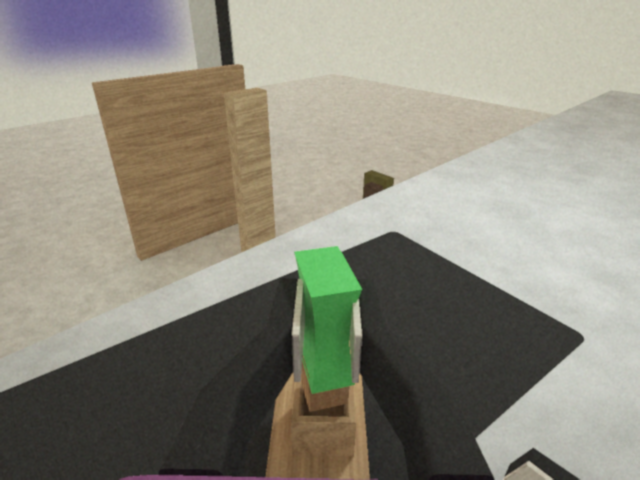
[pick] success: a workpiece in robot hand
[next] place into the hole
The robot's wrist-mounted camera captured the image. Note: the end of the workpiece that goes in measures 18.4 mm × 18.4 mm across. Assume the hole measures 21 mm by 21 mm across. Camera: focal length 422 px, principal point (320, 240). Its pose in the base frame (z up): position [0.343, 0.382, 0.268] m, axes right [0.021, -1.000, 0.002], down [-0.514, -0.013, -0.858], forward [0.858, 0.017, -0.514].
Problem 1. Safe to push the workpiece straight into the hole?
Not yet. Turn the workpiece 16 degrees clockwise, as seen from its top. Then guide it straight in.
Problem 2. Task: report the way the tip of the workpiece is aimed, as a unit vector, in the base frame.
[0.00, 0.00, -1.00]
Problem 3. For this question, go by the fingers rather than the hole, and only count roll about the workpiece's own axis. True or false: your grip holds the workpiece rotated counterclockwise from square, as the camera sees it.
True
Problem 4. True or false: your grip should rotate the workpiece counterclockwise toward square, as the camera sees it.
False
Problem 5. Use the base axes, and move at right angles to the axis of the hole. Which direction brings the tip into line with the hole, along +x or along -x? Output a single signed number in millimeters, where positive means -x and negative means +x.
0
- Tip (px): (323, 392)
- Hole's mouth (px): (323, 395)
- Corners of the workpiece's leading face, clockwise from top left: (302, 381), (336, 374), (347, 403), (310, 411)
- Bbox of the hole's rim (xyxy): [300, 377, 346, 415]
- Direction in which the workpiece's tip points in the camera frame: [0.00, 0.86, 0.51]
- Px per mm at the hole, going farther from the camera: 1.7
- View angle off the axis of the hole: 39 degrees
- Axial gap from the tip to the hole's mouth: 2 mm
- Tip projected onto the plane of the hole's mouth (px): (323, 395)
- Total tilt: 0 degrees
